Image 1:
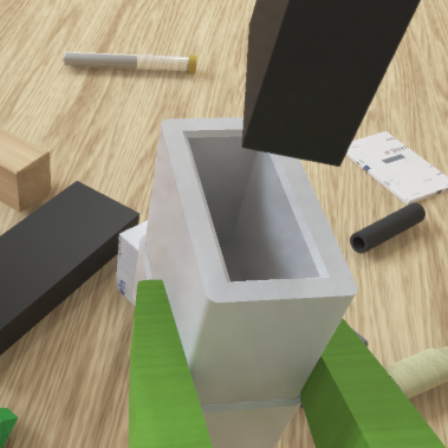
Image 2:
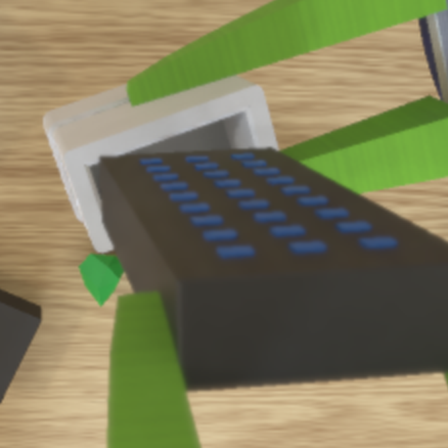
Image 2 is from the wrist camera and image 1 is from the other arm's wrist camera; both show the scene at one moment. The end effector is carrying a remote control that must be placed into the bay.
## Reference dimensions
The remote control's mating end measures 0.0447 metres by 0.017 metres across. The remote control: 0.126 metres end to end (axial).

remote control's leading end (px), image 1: (288, 89)
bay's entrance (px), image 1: (249, 197)
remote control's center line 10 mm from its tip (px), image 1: (306, 39)
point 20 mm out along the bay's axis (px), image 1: (272, 119)
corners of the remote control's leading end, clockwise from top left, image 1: (250, 28), (324, 42), (336, 166), (243, 148)
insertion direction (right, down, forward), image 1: [-0.06, 0.61, 0.79]
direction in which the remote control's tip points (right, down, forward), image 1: [-0.11, 0.62, 0.78]
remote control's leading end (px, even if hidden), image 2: (186, 184)
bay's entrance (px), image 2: (177, 170)
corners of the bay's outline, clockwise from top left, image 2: (89, 166), (246, 111), (263, 174), (110, 228)
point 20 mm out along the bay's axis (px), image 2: (191, 185)
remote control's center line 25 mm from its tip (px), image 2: (203, 201)
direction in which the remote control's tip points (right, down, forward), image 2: [-0.11, -0.30, 0.95]
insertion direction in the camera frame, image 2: [-0.14, -0.35, 0.93]
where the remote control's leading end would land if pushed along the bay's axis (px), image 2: (168, 165)
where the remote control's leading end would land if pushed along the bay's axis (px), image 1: (257, 190)
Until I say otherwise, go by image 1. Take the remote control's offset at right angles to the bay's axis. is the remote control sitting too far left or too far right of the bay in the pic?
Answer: too far right
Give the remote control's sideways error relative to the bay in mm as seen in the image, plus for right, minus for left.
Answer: +1.3 mm
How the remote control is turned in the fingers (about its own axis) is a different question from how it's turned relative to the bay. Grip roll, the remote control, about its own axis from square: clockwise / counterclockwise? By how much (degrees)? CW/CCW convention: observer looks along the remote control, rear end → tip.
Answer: 0°
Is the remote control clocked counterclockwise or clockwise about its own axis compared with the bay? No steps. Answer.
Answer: clockwise
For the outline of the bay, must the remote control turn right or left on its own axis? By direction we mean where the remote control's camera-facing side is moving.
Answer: right
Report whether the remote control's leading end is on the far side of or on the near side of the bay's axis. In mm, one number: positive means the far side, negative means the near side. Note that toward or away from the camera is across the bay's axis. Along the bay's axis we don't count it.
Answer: 2.8
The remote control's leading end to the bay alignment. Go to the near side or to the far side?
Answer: near side
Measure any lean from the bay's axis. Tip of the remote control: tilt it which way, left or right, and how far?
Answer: 3° to the right
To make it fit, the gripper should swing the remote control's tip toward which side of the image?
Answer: Right
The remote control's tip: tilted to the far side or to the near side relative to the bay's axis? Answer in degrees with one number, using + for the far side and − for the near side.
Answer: -2
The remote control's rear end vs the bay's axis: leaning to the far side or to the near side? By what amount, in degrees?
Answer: far side, 2°
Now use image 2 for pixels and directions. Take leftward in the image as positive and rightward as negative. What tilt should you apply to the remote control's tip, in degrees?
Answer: 2°
